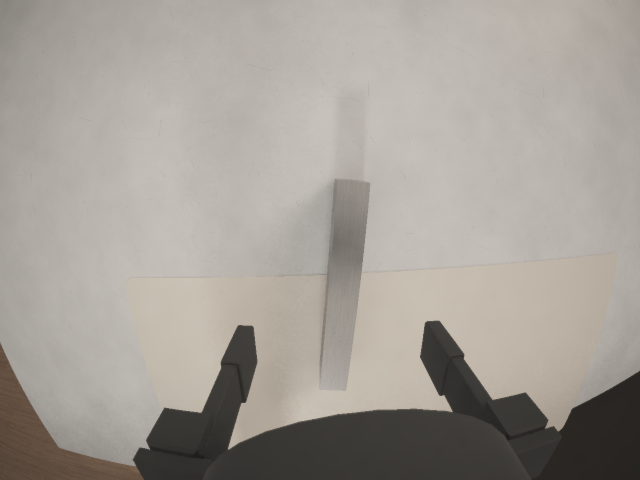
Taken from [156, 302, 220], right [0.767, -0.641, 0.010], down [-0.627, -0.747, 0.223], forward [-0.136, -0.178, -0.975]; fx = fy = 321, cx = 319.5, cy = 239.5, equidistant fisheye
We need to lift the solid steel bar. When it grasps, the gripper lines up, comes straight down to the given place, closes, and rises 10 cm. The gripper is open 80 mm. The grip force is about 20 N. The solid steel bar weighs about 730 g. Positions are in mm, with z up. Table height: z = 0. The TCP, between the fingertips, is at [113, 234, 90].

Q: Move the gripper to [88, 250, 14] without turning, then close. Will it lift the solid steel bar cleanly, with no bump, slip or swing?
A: No.
